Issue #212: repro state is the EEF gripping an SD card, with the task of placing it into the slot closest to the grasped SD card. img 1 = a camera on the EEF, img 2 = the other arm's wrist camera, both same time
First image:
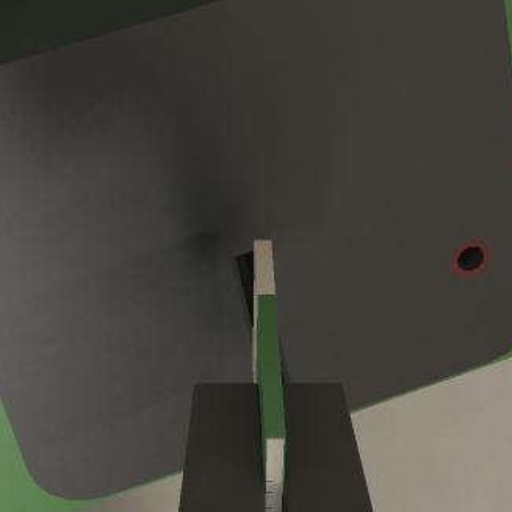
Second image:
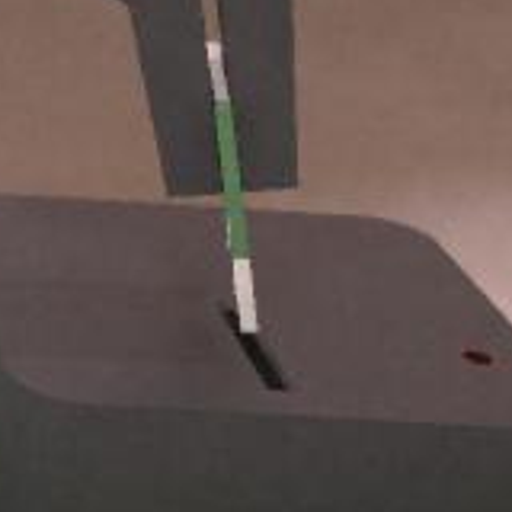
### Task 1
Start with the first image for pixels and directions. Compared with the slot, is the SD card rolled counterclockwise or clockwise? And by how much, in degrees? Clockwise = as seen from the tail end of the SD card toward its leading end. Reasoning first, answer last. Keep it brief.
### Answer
Across its leading end, its midline runs from (253, 314) to (269, 314)
Matched to the slot, that would run from (253, 315) to (269, 312)
So it's rolled about 12° clockwise
Answer: Clockwise, 12°
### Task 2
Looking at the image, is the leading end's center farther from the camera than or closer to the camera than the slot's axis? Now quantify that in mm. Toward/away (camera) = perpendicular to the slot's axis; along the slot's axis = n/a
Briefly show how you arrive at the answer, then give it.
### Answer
The first image: leading end at (261, 314), slot at (262, 328)
The second image: leading end at (243, 291), slot at (254, 345)
Let g be the gap along the axis, d the offset away from the first image's camera, and s the offset to the right in the first image
s ≈ 0.5 mm
In the first image it looks -1.7 mm out along the axis: 0.66 g + 0.75 d = -1.7
In the second image it looks 6.8 mm out along the axis: 0.91 g - 0.36 d + 0.18 s = 6.8
Solving: g = 4.8 mm, d = -6.5 mm
Answer: Closer, 6.5 mm
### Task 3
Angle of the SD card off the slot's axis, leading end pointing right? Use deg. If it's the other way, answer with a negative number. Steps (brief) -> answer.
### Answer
Leading end at (261, 314)
20 mm back along its center line: (268, 433)
If it were straight, that would be at (306, 424)
The difference has a component of 39.7 px left
At about 8.76 px/mm, that's 39.7 / 8.76 = 4.5 mm
Its tail end leans asin(4.5 / 20) = 13° that way, so its leading end points right
Answer: 13
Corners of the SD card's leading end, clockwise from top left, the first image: (254, 239), (271, 239), (267, 384), (252, 384)
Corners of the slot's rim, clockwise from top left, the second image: (220, 305), (238, 306), (290, 388), (271, 387)
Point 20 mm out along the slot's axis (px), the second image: (272, 205)
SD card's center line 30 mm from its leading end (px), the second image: (219, 86)
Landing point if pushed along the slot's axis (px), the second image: (239, 323)
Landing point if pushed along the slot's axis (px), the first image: (252, 292)
